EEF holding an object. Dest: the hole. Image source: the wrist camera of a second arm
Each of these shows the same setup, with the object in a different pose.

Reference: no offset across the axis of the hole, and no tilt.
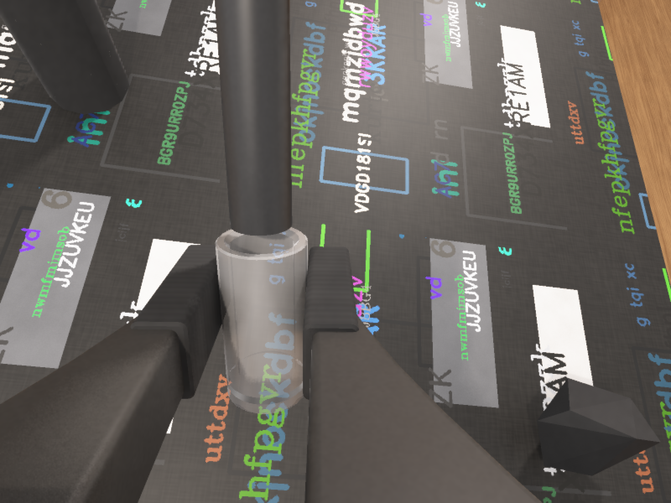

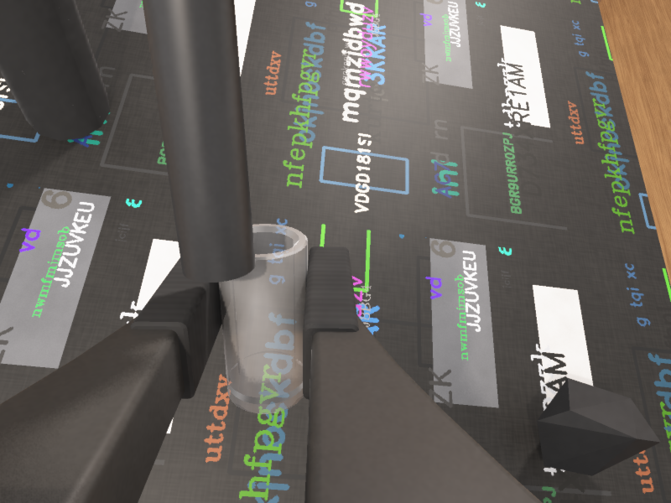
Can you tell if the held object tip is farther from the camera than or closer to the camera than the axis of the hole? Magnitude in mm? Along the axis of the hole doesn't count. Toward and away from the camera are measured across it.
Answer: 13.5 mm closer
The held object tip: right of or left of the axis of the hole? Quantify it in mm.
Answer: 8.0 mm left

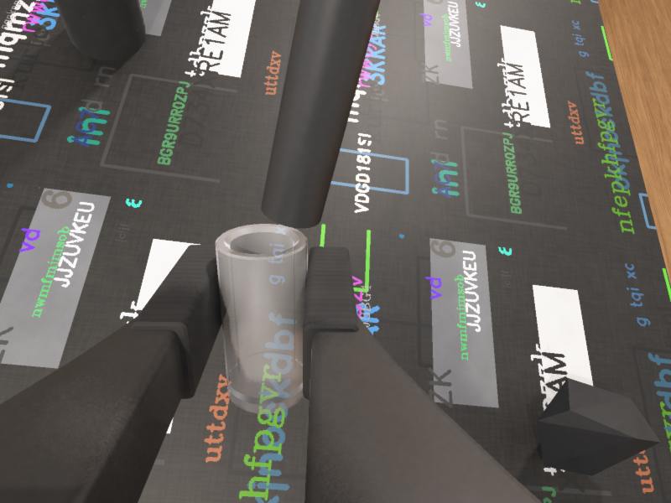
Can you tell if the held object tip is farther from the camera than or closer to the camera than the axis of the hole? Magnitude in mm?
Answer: 0.6 mm farther
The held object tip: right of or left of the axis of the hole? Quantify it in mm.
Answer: 6.0 mm right

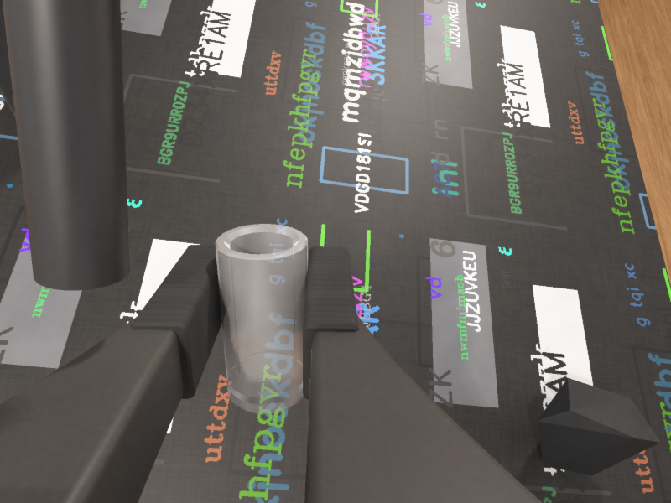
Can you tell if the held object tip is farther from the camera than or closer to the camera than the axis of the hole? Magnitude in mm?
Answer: 18.2 mm closer
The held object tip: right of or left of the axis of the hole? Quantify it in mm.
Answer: 29.1 mm left

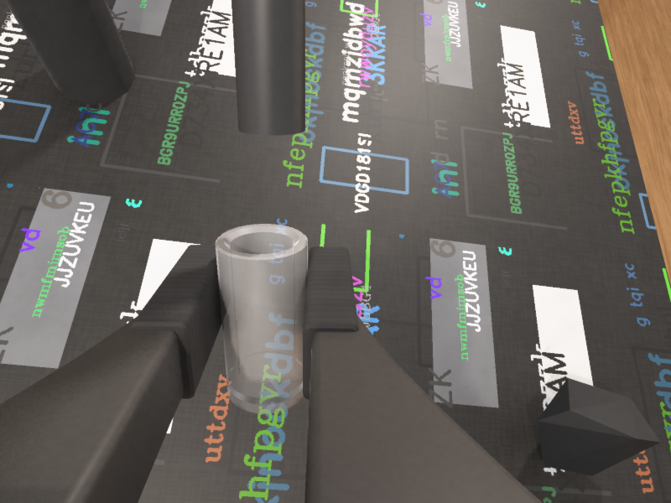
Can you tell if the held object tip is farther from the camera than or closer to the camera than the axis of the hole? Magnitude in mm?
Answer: 0.7 mm farther
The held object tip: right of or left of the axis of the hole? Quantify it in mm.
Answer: 2.6 mm right

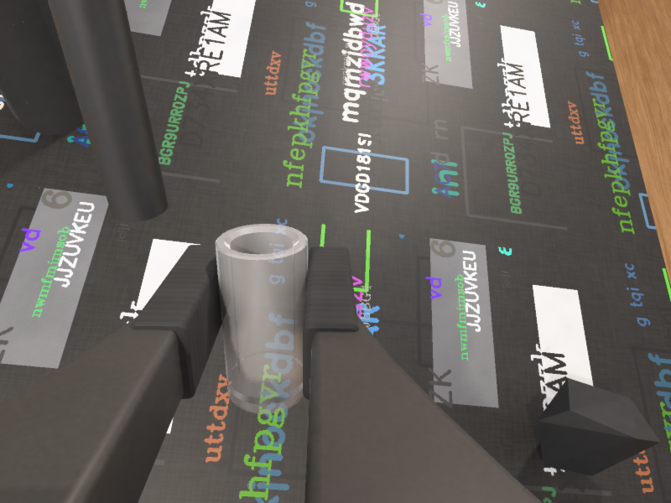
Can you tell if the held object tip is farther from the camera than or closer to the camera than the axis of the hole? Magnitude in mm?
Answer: 21.6 mm farther
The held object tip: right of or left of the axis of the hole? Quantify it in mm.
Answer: 24.3 mm left

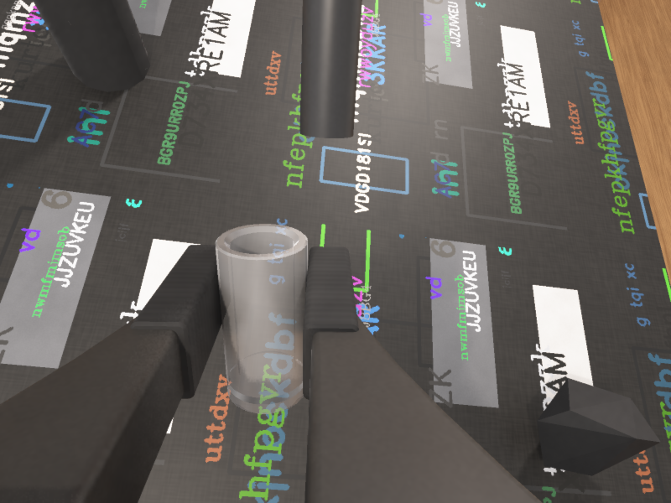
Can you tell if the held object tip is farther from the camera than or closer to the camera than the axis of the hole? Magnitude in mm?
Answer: 19.7 mm farther
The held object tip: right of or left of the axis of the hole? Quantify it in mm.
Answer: 13.9 mm right

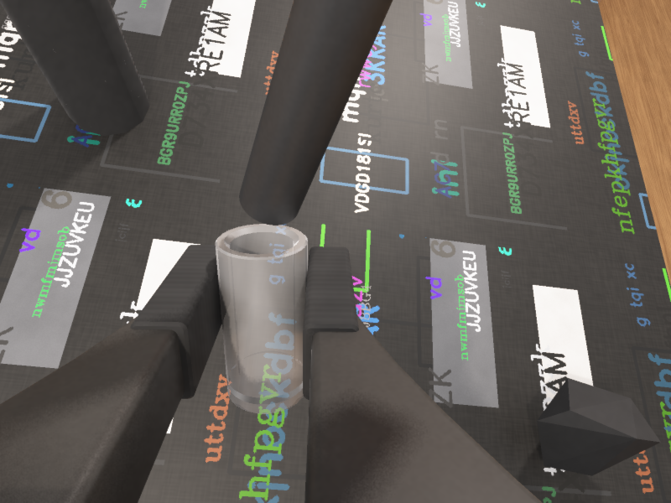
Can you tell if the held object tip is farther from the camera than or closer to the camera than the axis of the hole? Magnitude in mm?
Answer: 2.0 mm farther
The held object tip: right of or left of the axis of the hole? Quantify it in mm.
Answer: 1.8 mm right
